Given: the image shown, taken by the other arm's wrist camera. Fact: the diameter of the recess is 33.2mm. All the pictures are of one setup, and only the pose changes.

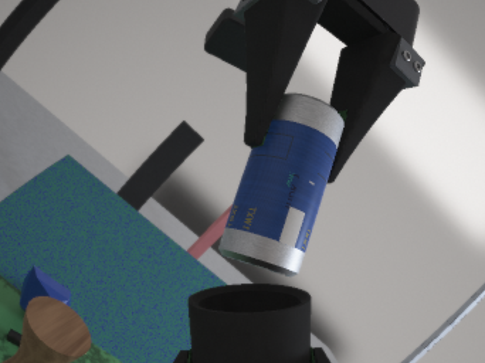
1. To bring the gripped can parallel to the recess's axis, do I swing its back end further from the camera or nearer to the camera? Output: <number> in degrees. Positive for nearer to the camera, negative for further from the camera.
10
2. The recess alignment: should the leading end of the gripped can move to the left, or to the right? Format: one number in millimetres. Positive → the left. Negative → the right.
3
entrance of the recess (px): [249, 296]
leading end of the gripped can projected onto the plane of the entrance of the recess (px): [257, 284]
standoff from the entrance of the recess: 7 mm

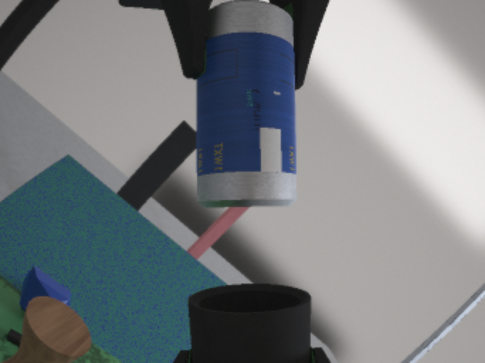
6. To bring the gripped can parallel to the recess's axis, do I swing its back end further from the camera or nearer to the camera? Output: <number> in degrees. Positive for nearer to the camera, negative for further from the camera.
0
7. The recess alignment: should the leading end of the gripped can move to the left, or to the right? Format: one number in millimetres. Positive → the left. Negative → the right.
0
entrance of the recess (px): [249, 296]
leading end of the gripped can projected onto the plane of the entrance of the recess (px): [249, 296]
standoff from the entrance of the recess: 29 mm

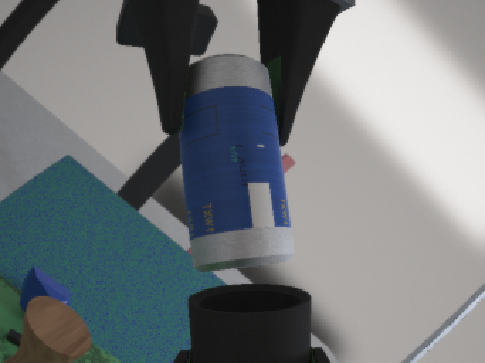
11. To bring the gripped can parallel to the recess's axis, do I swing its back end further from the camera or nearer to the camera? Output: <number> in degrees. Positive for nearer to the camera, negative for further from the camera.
10
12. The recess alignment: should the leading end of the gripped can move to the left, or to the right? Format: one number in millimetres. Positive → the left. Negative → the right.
-1
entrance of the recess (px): [249, 296]
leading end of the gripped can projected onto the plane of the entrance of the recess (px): [245, 301]
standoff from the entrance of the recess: 11 mm

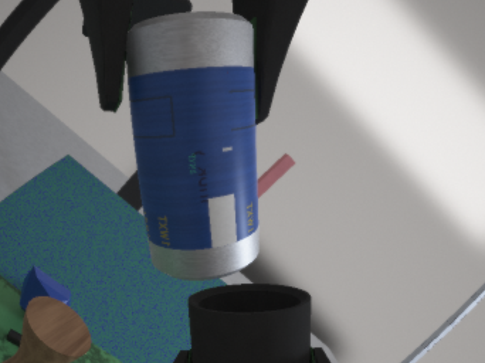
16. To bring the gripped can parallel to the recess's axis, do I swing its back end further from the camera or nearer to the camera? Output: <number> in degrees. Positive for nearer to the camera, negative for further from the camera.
-18
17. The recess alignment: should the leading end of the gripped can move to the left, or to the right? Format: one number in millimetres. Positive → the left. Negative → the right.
-13
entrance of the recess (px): [249, 296]
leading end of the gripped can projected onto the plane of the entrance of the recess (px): [208, 306]
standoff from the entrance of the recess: 14 mm
